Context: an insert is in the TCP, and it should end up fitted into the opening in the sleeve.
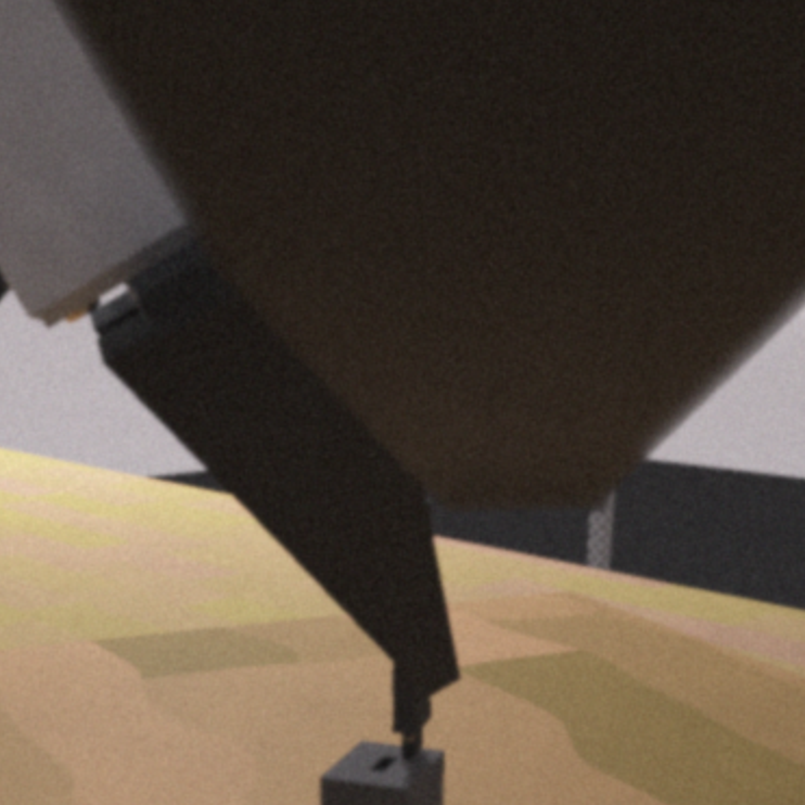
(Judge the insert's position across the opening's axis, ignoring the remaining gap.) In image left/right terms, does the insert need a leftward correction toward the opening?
Yes
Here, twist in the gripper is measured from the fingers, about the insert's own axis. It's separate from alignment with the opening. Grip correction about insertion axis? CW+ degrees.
-31.0°
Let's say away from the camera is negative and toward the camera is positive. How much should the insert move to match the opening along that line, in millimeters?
+4.1 mm
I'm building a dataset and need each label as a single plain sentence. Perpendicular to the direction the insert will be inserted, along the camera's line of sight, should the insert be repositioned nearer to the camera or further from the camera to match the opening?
It should be repositioned nearer to the camera.
